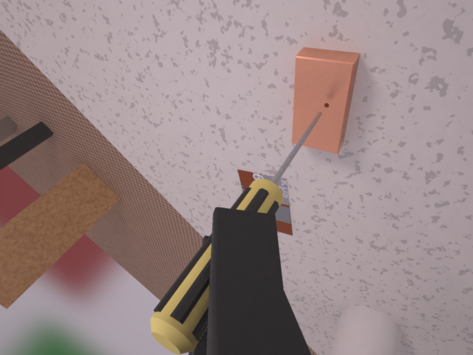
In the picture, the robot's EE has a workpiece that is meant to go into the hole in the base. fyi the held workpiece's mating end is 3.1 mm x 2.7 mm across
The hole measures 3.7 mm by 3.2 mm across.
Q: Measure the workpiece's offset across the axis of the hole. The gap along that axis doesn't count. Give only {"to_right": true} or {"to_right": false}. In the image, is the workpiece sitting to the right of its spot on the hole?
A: {"to_right": false}
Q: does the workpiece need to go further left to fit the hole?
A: no
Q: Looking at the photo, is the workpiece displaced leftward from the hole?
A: Yes
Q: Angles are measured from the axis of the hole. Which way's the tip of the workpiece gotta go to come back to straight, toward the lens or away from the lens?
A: Toward
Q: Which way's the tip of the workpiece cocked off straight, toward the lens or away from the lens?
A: Away
